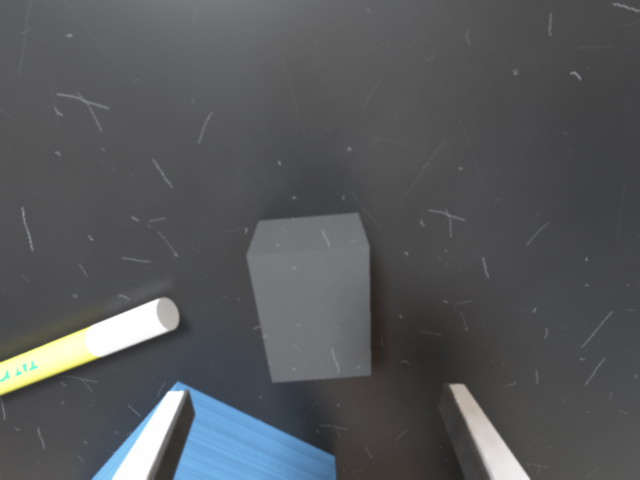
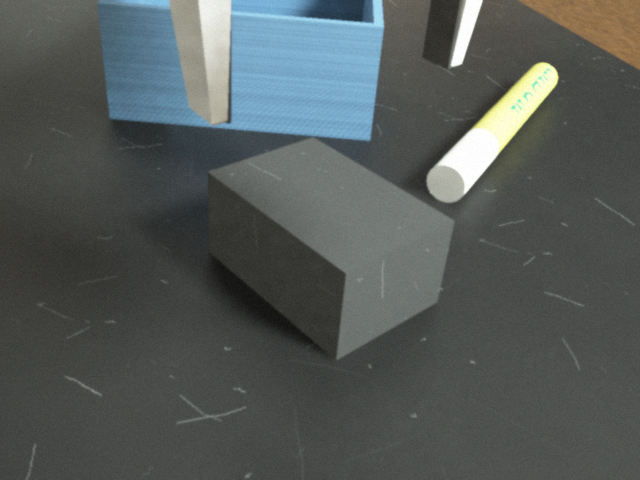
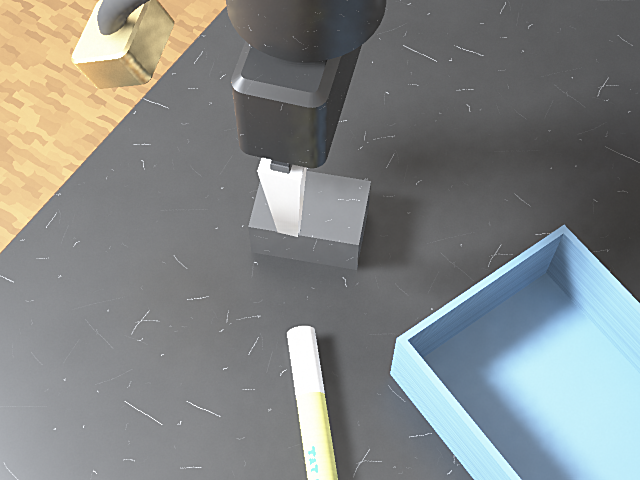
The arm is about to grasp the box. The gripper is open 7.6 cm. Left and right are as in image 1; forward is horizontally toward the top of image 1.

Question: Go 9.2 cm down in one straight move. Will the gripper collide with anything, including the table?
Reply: Yes
